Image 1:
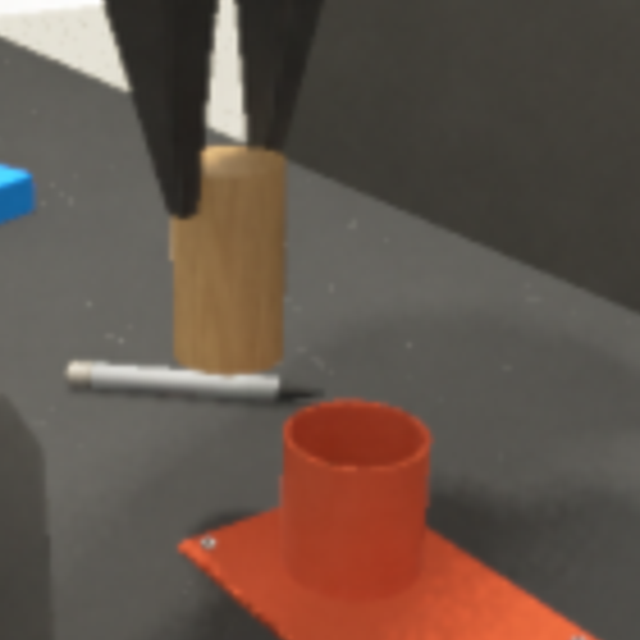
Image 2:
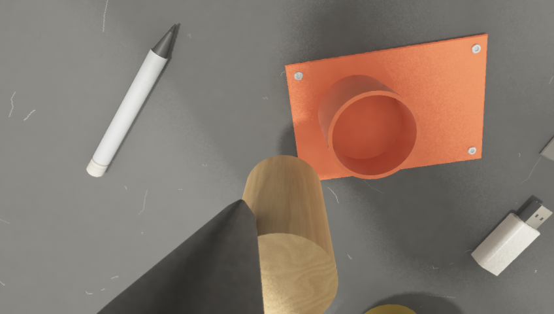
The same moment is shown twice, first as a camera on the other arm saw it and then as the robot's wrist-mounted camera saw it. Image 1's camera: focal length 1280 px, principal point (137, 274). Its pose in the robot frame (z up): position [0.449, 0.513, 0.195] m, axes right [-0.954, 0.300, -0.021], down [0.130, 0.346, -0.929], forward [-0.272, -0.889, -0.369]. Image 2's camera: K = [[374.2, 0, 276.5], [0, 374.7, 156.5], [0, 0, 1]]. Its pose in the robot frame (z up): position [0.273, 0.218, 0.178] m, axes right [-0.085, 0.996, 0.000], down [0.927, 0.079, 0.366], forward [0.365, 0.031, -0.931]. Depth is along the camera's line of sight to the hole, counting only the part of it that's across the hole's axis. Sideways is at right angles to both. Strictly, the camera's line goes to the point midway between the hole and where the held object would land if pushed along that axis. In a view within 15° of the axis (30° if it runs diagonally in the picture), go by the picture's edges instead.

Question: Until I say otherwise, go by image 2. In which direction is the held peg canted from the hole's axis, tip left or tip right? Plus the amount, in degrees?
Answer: 1 deg right
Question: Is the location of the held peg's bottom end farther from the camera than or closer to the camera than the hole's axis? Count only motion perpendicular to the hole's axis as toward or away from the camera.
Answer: farther
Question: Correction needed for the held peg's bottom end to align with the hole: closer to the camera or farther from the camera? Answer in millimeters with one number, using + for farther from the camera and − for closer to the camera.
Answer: -4.7
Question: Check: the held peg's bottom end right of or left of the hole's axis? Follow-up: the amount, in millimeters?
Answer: 39.5 mm left
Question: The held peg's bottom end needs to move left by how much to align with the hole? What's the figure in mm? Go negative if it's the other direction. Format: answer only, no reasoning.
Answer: -39.5
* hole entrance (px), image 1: (356, 434)
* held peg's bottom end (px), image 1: (228, 353)
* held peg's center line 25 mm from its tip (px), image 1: (228, 264)
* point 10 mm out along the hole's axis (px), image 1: (358, 398)
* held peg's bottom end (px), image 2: (283, 190)
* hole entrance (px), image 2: (374, 136)
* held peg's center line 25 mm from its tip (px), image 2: (282, 224)
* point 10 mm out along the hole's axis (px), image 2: (380, 145)
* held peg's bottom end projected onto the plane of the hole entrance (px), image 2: (283, 178)
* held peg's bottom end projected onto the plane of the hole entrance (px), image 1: (228, 389)
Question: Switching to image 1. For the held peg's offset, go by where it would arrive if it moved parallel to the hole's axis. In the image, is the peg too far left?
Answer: Yes
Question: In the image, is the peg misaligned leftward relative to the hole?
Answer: Yes
